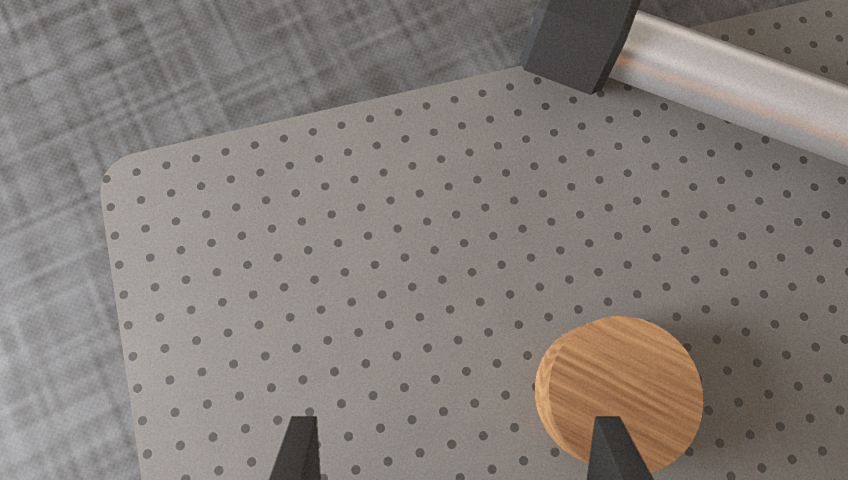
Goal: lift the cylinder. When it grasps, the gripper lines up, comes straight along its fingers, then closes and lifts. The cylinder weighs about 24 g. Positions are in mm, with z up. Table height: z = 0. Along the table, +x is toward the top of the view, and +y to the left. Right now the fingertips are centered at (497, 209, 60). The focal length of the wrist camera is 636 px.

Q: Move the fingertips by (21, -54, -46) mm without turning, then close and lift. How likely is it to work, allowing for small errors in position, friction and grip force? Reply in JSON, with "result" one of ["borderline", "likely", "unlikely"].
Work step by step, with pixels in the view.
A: Open fingertips: (510, 368) and (714, 369)
Their height above the table: 14 mm
Way in: clear.
The fingers overlap it by 19 mm from their tips.
Width at the pads: 46 mm
Once gripped, the pads press on it head-on.
Weight: about 24 g
Center of mass: (614, 393)
The pads can hold that.
Answer: {"result": "likely"}

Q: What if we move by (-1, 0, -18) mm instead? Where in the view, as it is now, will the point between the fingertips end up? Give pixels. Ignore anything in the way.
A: (451, 446)

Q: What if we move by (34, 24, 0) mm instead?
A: (361, 309)

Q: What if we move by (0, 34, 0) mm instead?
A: (313, 450)

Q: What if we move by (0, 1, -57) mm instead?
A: (440, 433)

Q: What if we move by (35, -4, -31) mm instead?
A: (459, 320)

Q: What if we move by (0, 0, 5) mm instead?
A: (456, 452)

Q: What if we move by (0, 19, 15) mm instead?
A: (372, 457)
